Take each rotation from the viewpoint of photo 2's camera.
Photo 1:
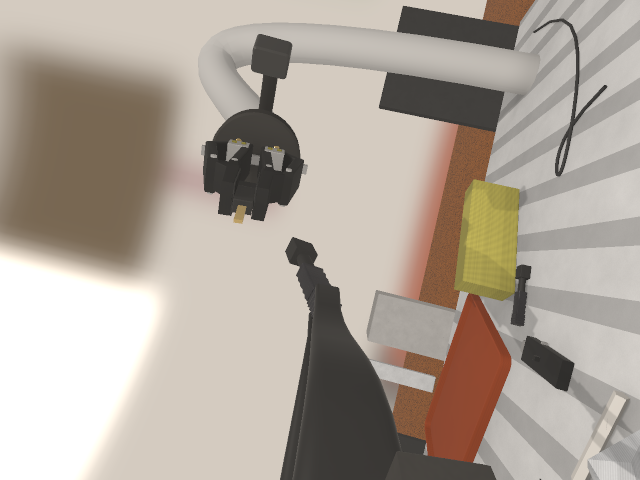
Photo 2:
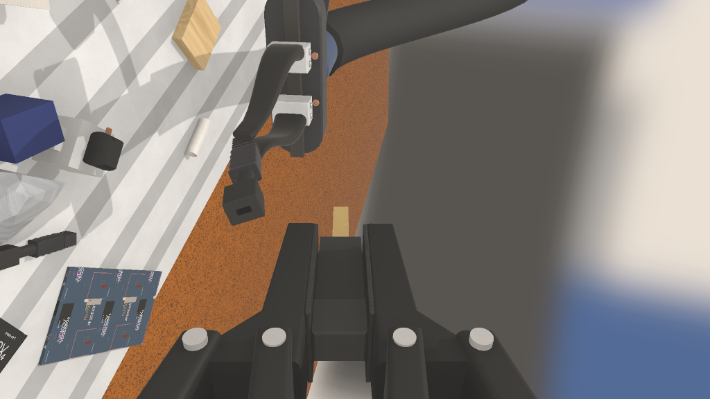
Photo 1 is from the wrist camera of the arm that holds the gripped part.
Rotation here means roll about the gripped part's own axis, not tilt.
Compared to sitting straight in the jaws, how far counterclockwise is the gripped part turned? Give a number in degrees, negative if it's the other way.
15

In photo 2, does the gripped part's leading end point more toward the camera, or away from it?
toward
